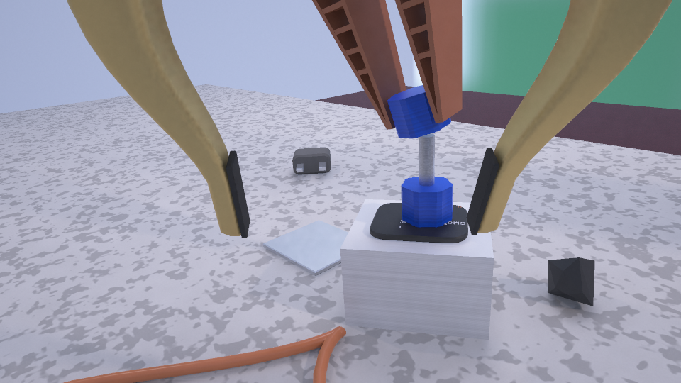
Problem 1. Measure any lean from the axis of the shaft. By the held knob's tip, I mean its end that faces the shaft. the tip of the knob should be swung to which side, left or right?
left
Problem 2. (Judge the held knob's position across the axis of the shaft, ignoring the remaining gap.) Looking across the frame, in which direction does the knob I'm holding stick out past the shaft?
To the left.
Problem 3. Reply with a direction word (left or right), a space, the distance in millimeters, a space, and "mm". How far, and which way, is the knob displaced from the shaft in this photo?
left 1.1 mm
